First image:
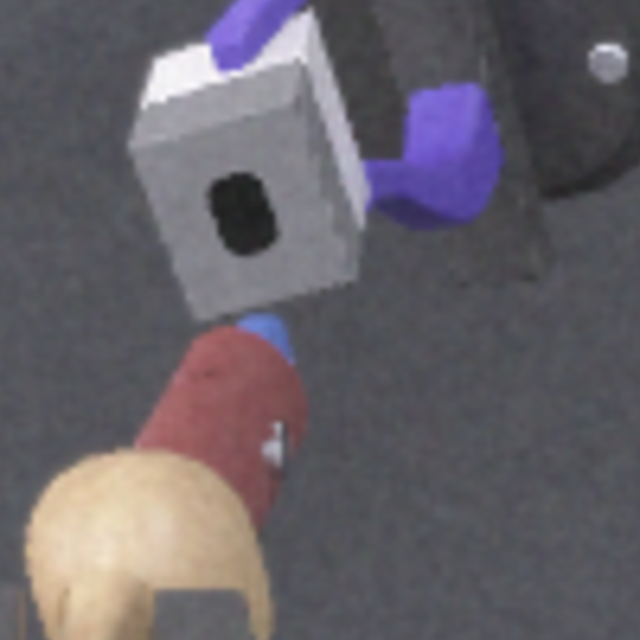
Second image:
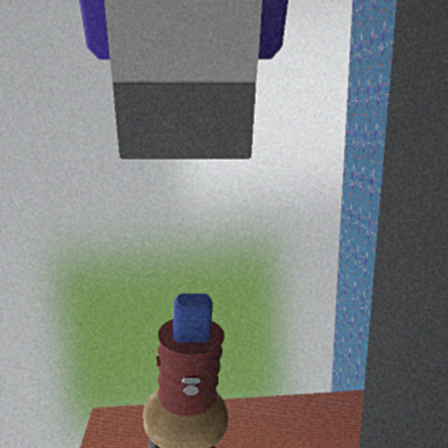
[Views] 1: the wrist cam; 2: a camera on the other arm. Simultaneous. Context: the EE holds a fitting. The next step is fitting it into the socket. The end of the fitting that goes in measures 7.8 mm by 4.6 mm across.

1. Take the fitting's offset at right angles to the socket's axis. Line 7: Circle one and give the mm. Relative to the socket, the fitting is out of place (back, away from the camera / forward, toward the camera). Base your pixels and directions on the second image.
Forward, toward the camera, 5 mm

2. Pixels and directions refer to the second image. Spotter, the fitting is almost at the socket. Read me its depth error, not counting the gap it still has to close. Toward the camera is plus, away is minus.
+5 mm

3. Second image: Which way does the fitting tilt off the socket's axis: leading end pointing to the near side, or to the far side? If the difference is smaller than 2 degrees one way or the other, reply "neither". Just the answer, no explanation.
Near side

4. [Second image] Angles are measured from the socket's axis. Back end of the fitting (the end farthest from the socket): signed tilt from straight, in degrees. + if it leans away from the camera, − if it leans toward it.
8°

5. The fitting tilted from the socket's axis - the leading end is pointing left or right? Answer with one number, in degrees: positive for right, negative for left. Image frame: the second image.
3

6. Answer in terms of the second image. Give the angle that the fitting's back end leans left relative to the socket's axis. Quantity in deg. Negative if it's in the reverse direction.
3
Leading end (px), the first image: (269, 349)
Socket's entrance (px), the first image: (243, 216)
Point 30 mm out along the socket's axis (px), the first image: (211, 360)
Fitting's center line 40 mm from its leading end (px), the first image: (144, 594)
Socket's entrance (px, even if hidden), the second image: (186, 138)
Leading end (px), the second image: (193, 299)
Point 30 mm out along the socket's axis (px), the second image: (188, 293)
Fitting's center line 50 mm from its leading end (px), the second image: (184, 443)
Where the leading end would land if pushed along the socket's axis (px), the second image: (193, 150)
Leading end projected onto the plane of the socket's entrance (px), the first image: (293, 213)
